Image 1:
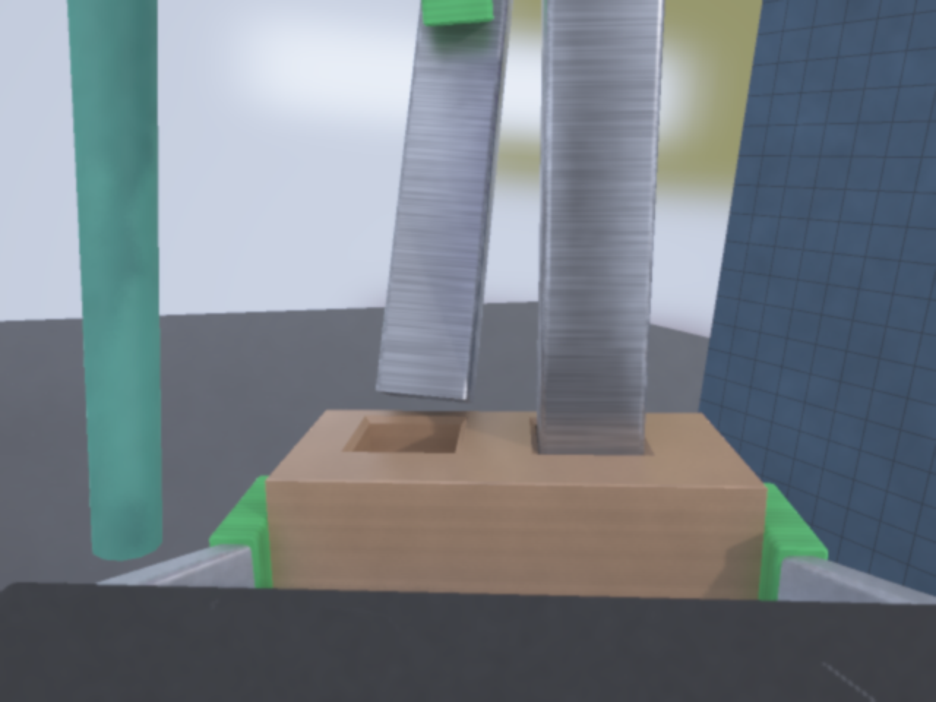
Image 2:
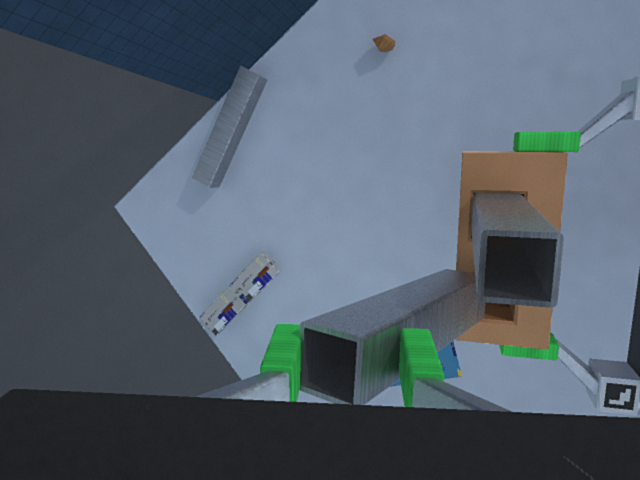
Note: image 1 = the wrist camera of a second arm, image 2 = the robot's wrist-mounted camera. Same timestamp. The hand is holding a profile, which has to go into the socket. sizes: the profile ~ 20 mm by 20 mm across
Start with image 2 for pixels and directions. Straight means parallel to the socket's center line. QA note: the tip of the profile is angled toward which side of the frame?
Right

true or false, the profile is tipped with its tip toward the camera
false

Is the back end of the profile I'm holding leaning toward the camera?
Yes.

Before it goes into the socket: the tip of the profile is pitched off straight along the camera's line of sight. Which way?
Away from the lens

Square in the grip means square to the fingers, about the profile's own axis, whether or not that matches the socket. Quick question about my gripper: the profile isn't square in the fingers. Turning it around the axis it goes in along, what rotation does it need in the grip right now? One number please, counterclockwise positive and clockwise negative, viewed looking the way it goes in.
2°

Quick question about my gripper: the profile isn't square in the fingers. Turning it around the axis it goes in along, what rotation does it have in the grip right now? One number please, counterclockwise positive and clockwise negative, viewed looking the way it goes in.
-2°

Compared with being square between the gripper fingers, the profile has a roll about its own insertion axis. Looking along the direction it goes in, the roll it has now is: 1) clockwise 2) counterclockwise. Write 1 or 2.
1

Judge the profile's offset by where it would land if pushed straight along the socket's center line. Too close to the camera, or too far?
Too close.

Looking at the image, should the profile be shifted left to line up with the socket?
No

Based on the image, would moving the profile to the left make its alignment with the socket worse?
Yes

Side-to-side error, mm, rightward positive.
-11.6 mm
